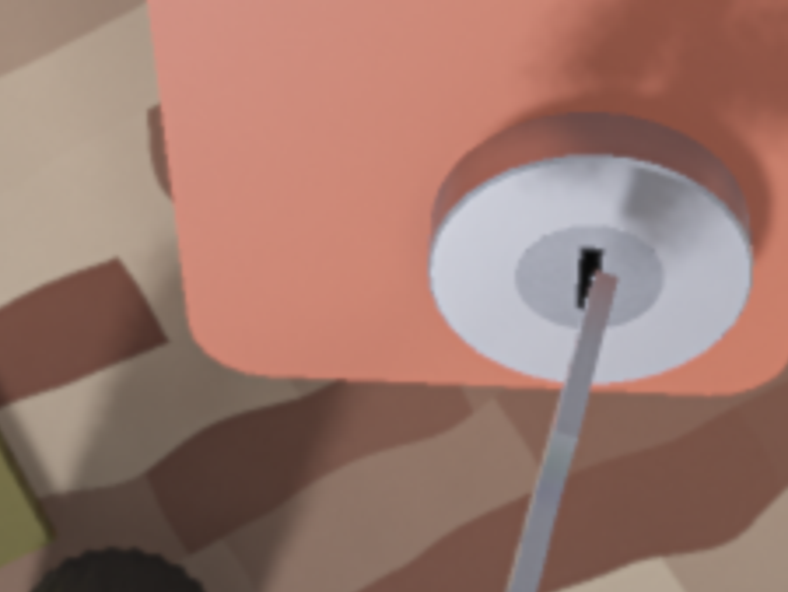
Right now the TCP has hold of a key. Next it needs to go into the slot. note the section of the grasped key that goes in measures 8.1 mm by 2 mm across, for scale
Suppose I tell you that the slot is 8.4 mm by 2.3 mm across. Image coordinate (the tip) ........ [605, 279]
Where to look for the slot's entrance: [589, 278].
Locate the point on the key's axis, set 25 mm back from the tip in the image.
[533, 544]
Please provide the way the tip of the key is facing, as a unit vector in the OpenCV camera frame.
[0.29, -0.81, 0.51]
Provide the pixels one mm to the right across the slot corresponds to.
10.6
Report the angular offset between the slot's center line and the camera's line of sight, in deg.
46°
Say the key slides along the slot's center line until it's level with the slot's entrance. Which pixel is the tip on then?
[604, 215]
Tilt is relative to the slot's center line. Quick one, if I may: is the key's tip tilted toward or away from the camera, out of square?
Toward
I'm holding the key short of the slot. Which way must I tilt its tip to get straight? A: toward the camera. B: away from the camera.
B
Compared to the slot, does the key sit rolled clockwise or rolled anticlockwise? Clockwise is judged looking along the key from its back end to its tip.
clockwise
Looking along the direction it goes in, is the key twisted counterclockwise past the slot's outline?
No.
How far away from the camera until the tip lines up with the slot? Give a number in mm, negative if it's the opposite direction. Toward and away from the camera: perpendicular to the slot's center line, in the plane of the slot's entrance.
8.3
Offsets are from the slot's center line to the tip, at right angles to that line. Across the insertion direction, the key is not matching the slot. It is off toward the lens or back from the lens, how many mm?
Toward the lens, 8.3 mm.
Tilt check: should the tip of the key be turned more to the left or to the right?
left
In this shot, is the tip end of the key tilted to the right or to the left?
It's tilted to the right.
